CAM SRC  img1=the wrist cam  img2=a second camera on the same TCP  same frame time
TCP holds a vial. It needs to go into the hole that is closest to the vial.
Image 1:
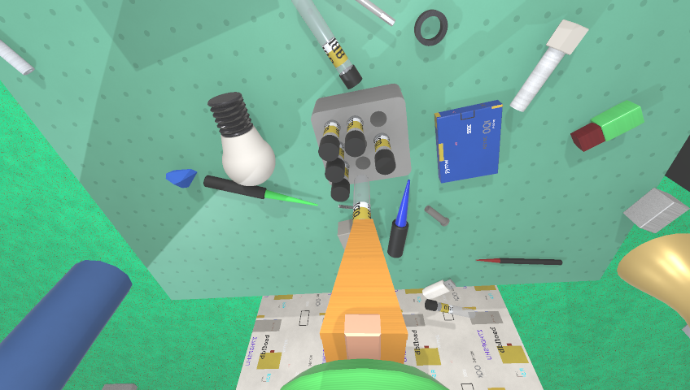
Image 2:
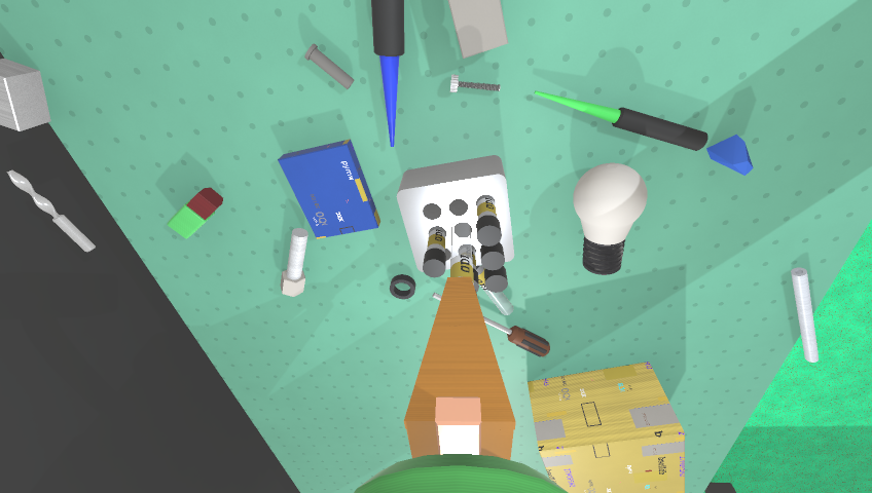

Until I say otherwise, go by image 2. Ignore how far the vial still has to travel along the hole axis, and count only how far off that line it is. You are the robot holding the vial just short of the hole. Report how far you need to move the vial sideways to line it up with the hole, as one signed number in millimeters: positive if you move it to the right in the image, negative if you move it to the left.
-1 mm

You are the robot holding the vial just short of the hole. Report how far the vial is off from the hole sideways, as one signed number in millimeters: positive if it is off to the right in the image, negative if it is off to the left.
+1 mm

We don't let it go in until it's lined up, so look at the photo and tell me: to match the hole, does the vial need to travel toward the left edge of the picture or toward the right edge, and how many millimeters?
Toward the left edge, 1 mm
